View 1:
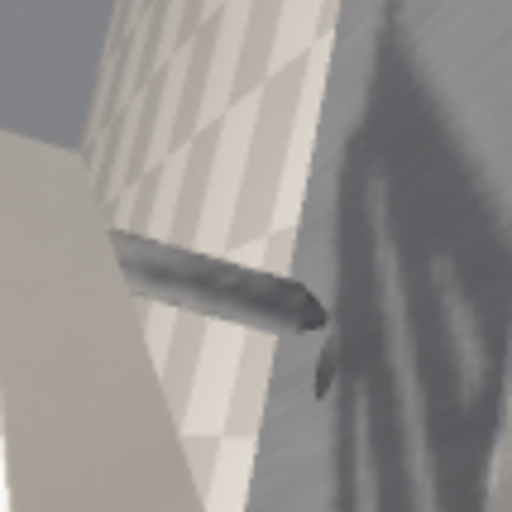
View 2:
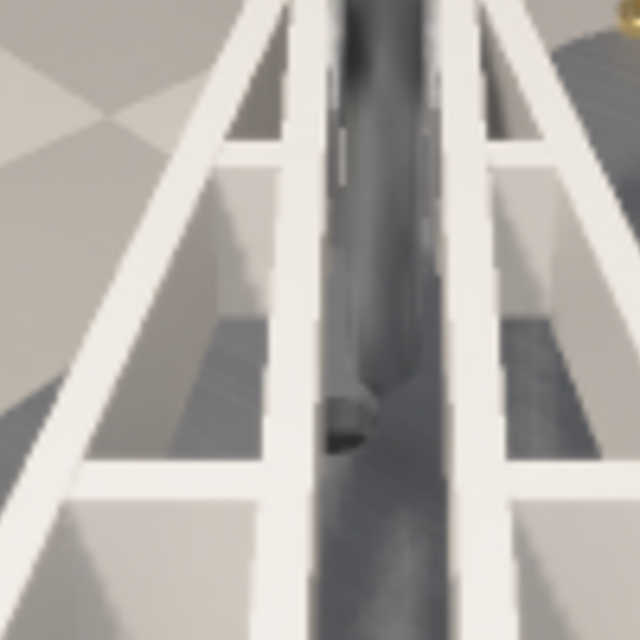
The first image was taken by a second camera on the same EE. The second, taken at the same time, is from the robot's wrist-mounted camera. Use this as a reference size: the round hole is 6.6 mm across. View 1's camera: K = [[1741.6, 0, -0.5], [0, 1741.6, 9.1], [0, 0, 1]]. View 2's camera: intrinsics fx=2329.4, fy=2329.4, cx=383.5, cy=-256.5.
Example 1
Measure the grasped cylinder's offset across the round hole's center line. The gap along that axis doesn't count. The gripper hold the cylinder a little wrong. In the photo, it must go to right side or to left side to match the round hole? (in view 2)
Left side

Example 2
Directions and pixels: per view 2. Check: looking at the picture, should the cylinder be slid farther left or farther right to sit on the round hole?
Farther left

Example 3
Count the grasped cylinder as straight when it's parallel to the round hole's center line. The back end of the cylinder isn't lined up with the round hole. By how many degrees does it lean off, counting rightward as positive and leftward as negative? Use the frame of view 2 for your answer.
+3.6°

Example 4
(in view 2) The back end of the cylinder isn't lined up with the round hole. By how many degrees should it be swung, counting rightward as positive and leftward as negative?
-3.6°

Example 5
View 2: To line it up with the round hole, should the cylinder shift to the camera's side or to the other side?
the camera's side

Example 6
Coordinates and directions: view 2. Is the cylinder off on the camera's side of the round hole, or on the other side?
the other side

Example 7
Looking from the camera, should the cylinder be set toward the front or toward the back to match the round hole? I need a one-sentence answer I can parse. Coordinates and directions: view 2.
It should be set toward the front.

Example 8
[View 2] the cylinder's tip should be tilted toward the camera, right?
yes

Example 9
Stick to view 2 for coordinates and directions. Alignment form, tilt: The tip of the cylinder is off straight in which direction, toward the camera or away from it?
The tip is off straight by 6.1° away from the camera.

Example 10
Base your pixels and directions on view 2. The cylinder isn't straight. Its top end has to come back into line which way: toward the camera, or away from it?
away
